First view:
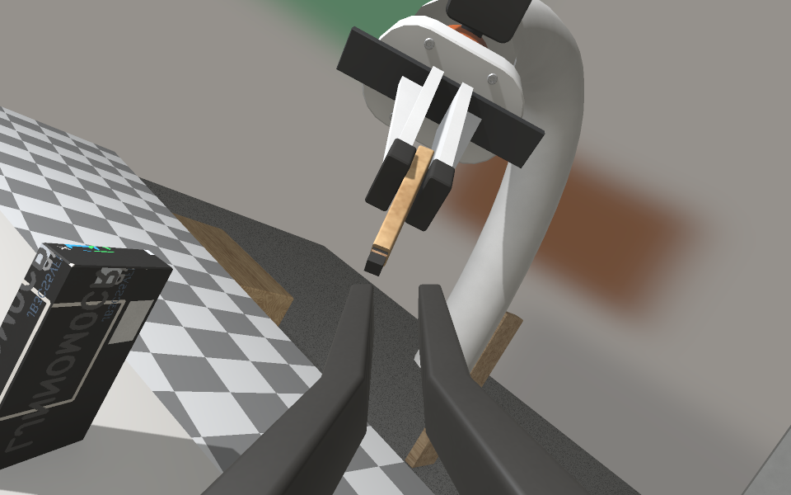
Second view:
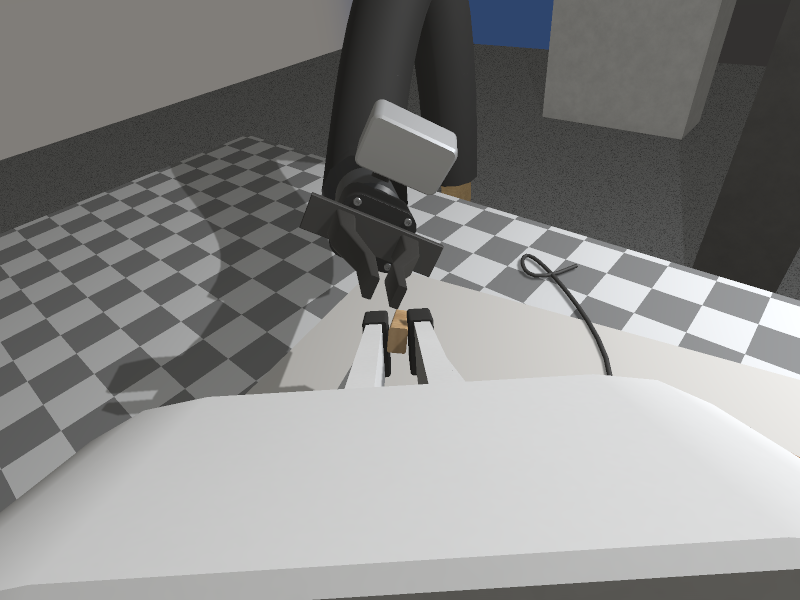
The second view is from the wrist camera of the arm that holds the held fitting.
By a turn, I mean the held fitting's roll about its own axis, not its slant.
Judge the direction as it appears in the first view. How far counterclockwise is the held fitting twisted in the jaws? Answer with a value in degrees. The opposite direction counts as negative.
9
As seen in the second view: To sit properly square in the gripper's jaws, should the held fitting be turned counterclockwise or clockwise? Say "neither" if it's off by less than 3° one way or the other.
counterclockwise
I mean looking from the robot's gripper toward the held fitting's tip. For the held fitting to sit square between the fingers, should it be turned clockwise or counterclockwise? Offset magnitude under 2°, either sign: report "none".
counterclockwise
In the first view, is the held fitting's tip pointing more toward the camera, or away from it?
toward
